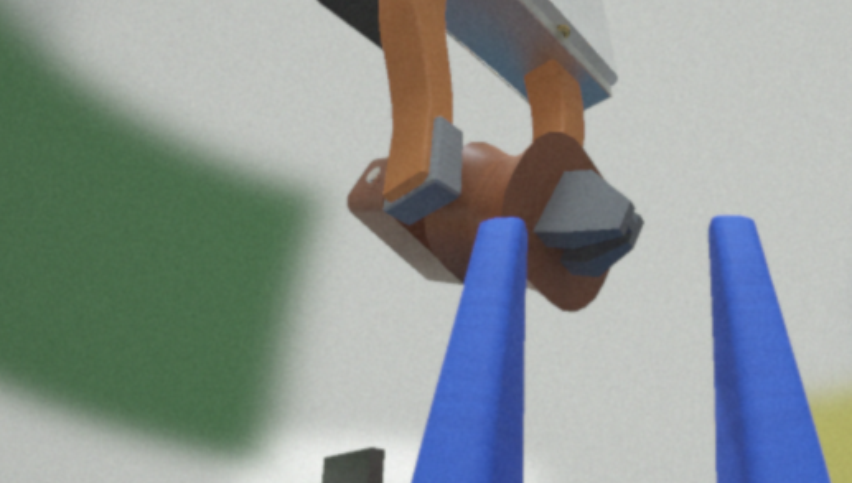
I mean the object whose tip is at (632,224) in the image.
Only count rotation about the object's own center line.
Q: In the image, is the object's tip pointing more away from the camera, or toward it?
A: toward
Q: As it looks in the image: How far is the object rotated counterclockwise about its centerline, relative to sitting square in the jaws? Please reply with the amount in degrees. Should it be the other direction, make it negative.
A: -14
